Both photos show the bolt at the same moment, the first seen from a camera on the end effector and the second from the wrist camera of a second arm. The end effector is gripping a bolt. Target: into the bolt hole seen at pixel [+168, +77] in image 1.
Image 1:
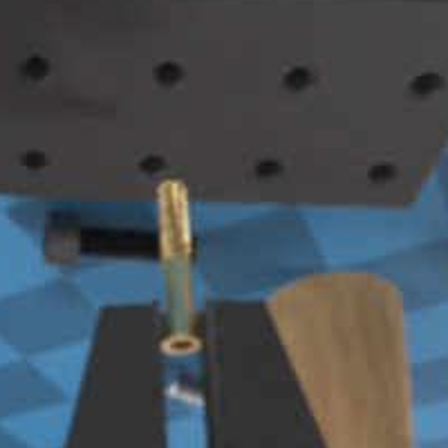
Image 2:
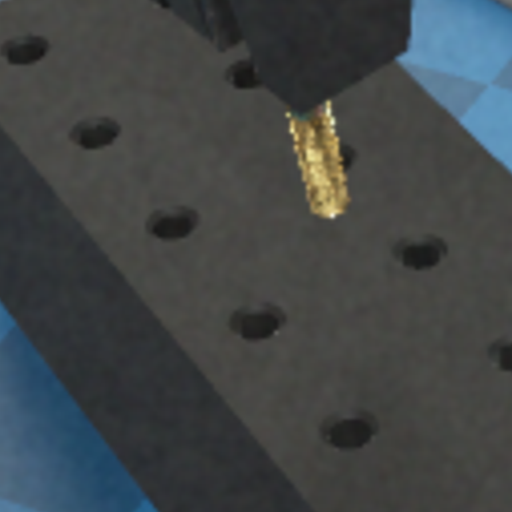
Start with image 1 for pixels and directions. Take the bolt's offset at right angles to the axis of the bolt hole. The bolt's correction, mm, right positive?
0.9 mm
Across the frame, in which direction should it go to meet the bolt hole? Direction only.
right
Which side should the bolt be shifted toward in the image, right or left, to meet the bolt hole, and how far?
Right, 0.9 mm
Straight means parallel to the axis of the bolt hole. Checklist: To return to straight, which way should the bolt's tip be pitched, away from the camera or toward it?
The tip should be pitched 6° away from the camera.
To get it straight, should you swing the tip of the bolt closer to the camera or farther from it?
farther
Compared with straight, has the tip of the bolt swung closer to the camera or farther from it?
closer
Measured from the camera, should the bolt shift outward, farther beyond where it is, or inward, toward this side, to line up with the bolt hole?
Inward
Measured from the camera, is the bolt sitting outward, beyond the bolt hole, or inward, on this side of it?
Outward
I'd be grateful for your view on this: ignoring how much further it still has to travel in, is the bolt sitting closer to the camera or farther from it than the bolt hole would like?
farther
